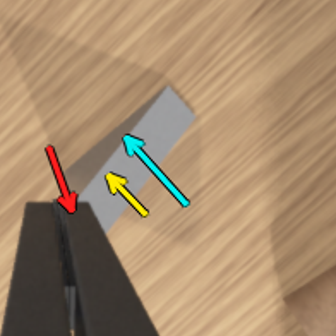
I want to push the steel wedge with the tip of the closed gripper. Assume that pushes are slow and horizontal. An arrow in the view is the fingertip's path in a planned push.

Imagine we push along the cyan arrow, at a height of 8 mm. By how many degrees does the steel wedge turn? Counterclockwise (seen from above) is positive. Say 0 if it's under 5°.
43
